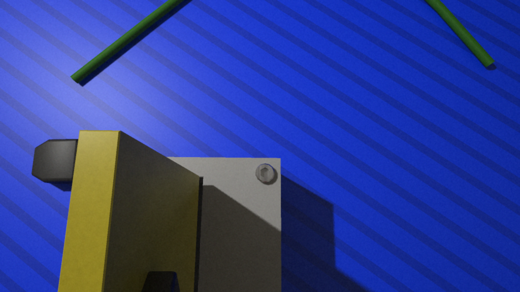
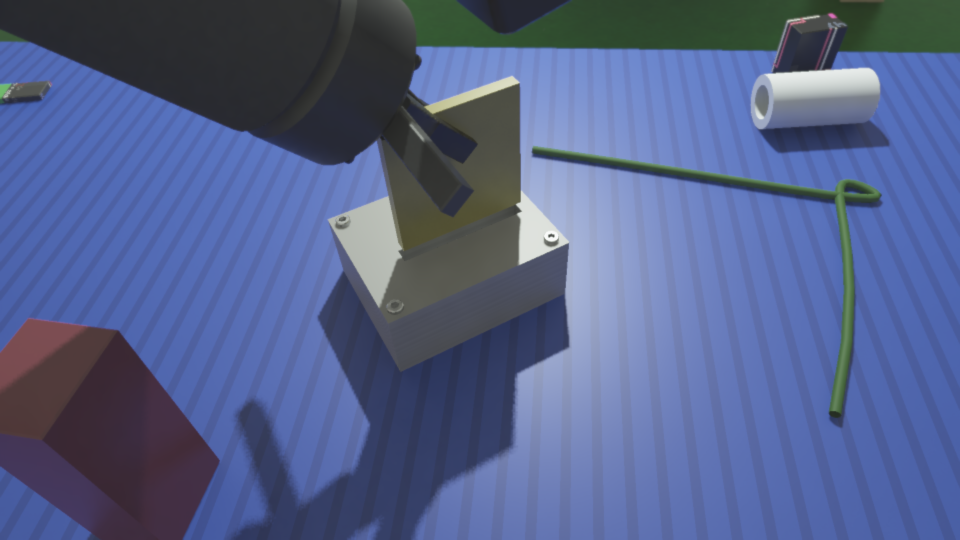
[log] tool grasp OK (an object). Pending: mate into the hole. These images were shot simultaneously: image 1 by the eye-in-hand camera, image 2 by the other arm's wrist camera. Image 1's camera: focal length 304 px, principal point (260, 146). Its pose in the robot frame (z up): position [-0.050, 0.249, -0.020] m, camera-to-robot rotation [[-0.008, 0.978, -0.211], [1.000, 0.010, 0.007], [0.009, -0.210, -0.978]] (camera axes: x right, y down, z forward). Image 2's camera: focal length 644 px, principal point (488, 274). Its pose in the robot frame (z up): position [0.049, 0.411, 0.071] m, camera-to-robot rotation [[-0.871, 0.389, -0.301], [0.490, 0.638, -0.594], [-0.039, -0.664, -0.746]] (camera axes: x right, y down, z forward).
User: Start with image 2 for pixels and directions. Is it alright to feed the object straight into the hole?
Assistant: Yes. It's lined up and straight, so push it straight in.

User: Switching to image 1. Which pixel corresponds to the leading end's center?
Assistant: (185, 266)

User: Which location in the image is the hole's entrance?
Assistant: (188, 264)

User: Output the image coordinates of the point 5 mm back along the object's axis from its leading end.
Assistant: (181, 269)

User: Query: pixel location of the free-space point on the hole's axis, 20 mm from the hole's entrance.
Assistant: (172, 277)

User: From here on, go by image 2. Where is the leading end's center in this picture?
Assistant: (461, 222)

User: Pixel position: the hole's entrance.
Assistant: (461, 230)

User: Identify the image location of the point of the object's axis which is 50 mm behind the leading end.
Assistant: (451, 124)

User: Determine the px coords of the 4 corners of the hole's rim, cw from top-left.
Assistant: (398, 251), (514, 202), (522, 211), (404, 260)

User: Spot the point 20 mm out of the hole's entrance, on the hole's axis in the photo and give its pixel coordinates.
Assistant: (458, 195)

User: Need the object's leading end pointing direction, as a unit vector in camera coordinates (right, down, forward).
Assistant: [0.04, 0.66, 0.75]

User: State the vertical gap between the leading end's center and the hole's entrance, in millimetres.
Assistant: 5.0 mm

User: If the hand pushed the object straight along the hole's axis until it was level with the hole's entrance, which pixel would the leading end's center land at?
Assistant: (462, 230)

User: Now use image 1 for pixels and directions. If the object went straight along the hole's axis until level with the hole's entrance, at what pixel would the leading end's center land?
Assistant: (189, 264)

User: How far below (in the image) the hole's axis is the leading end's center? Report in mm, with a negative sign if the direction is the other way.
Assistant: -0.1

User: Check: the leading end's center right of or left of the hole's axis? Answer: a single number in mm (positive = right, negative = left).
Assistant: 0.1
